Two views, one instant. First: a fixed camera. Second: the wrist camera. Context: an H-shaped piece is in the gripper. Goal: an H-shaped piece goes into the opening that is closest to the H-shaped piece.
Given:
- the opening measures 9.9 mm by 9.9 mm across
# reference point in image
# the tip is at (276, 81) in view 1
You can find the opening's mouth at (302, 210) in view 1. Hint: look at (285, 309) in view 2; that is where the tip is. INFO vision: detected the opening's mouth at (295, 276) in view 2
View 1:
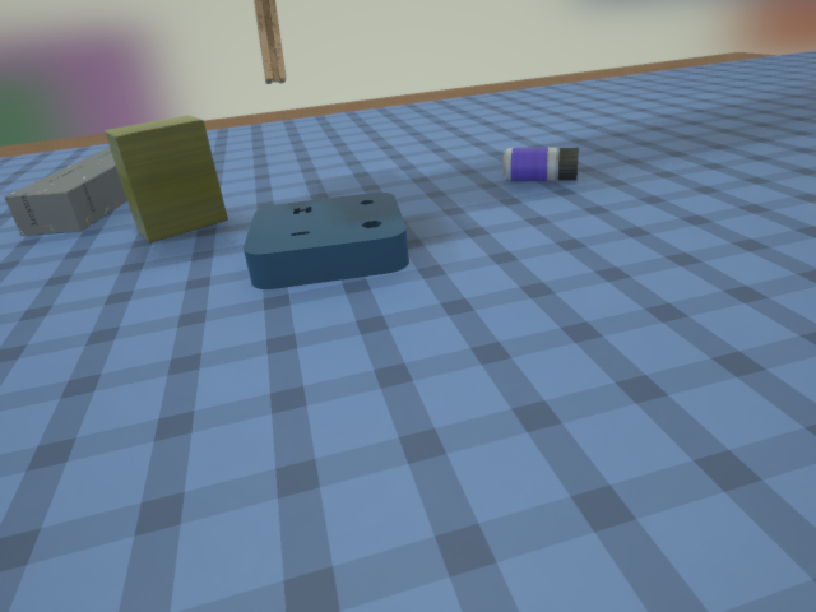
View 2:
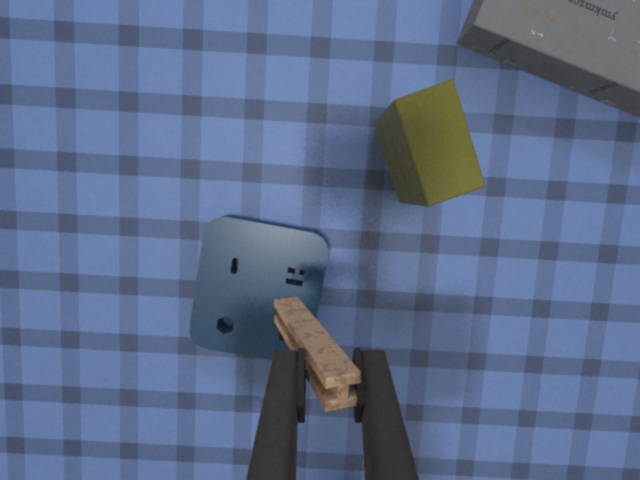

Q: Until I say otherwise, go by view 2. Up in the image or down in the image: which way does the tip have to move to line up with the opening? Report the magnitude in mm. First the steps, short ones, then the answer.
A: Tip at (285, 309), opening at (295, 276)
Gap along the axis ≈ 67.9 mm
Pushed straight in, it lands at (295, 274)
Its miss has a component of 2.5 px up in the image
Scale that way ≈ 1.7 px/mm
Offset = 2.5 / 1.7 = 1.5 mm
Final answer: Down, 1.5 mm

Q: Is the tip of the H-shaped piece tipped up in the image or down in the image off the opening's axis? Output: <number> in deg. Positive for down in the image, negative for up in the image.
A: -4

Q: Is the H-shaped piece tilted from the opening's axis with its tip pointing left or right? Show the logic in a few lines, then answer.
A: Tip at (285, 309)
50 mm back along its center line: (327, 368)
If it were straight, that would be at (271, 361)
The difference has a component of 55.4 px right
At about 3.51 px/mm, that's 55.4 / 3.51 = 15.8 mm
Its tail end leans asin(15.8 / 50) = 18° that way, so its tip points left
Final answer: Left

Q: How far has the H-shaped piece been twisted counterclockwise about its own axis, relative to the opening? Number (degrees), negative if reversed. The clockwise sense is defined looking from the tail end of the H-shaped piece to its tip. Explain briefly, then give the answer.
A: Across its tip, its midline runs from (275, 310) to (295, 307)
Matched to the opening, that would run from (275, 308) to (295, 309)
So it's rolled about 10° counterclockwise
Final answer: 10
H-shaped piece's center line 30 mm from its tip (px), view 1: (266, 17)
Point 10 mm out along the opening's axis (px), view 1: (299, 193)
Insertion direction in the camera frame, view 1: [0.08, 0.88, 0.46]
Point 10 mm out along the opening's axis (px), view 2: (294, 280)
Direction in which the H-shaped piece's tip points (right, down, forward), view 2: [-0.32, -0.18, 0.93]
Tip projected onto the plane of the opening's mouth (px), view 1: (299, 210)
